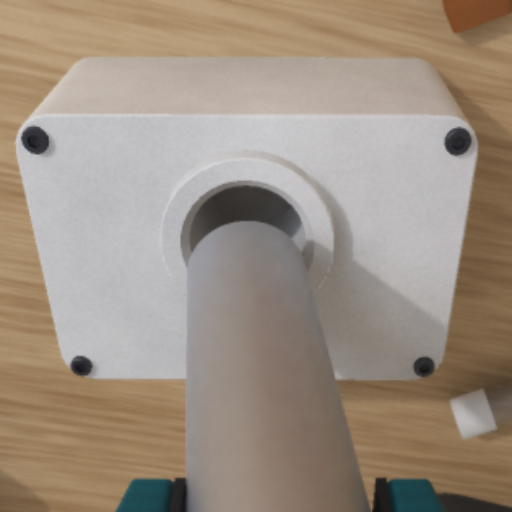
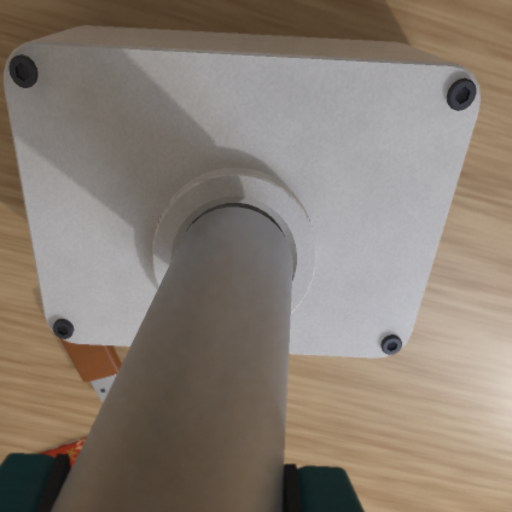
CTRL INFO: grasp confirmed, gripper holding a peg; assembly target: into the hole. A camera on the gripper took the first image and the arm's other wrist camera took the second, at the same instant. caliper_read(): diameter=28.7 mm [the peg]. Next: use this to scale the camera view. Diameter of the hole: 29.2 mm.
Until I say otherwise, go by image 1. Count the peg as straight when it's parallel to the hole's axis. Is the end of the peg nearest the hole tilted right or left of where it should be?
left
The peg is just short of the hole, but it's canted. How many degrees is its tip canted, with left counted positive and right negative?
+5.6°
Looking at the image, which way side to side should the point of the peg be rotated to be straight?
Right
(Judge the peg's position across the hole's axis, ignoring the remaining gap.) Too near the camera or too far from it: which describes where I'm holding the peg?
Too far from it.
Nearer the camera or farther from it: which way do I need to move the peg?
Nearer the camera.
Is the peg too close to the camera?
No.
